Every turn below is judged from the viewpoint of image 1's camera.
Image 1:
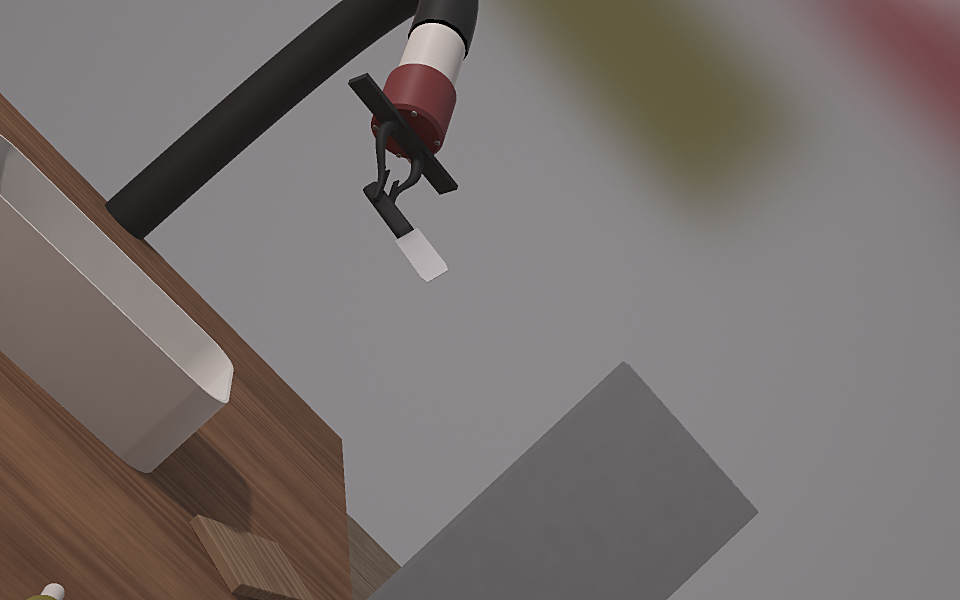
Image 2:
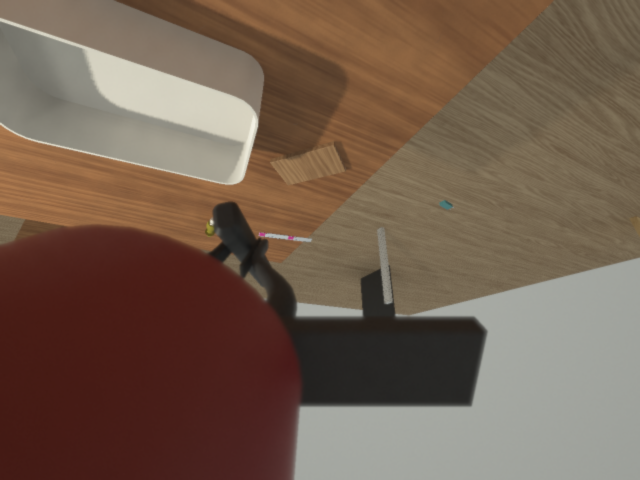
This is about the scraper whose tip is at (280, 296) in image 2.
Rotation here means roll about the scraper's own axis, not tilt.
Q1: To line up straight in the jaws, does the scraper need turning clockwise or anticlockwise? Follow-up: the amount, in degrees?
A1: Anticlockwise, 12.3°
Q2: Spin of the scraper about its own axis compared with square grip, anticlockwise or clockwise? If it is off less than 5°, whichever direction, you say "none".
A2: Clockwise
